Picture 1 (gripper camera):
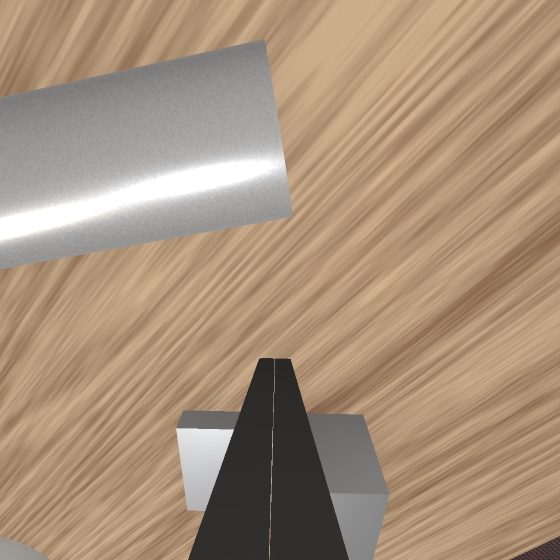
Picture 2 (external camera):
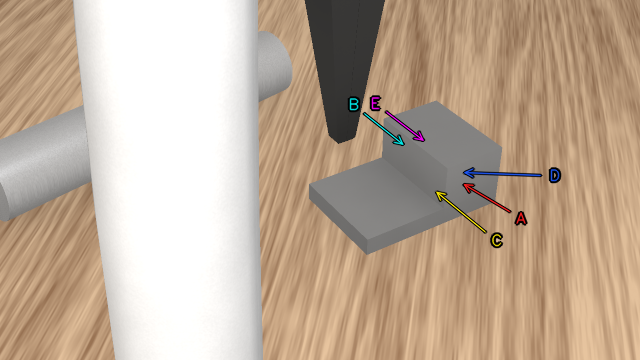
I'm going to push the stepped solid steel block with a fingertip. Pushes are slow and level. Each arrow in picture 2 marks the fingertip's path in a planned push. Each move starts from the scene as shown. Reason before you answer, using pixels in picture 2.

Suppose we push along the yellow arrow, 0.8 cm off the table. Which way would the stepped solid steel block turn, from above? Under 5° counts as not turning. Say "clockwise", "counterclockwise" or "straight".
Center of mass: (422, 171)
Path: (485, 231) to (436, 192)
Looking along the push, its line passes 0.1 cm right of the center of mass.
That leaves almost no lever to turn it.
Answer: straight

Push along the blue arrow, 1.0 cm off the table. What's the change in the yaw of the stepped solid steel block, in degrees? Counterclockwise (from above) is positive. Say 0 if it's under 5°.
Center of mass: (422, 171)
Path: (540, 175) to (464, 172)
Looking along the push, its line passes 0.7 cm right of the center of mass.
The fingertip meets that side 36° from head-on, so it slides along it, and the force ends up near the center of mass.
Answer: 0
